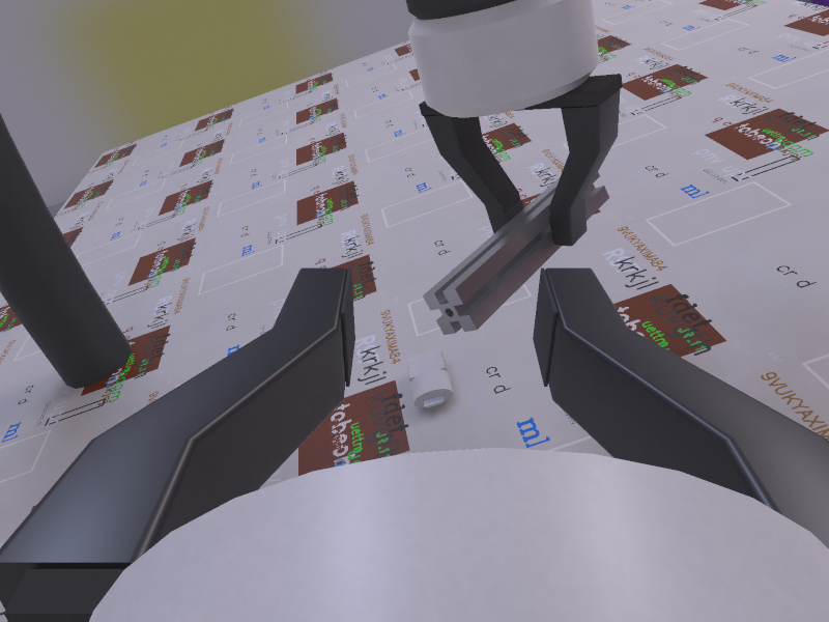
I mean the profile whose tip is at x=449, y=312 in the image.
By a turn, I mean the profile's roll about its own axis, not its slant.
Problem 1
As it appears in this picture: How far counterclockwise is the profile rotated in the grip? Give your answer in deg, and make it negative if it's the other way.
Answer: +17.6

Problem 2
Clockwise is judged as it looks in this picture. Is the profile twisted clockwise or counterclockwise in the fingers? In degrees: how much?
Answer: 17.6° counterclockwise

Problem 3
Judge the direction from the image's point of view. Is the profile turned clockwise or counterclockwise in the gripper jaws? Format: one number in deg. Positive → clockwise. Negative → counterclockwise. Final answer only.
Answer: -17.6

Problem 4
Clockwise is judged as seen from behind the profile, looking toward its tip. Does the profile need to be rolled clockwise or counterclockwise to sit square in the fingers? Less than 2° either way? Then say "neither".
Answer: Counterclockwise
